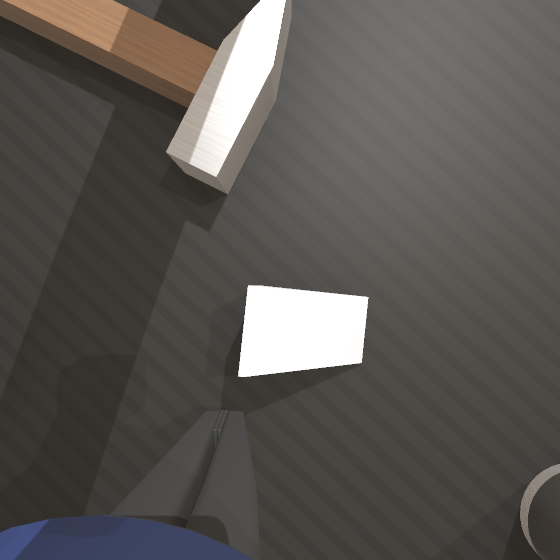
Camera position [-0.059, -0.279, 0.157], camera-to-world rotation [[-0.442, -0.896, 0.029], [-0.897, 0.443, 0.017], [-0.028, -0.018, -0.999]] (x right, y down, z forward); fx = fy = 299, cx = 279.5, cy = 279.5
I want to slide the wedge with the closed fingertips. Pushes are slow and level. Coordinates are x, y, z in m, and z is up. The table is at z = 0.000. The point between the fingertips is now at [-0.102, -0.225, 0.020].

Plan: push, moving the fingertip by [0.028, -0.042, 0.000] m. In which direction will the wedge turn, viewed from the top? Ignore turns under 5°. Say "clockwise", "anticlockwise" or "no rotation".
clockwise

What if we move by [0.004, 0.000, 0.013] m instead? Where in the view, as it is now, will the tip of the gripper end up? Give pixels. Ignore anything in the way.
[214, 427]

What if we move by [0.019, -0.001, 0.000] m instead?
[208, 382]
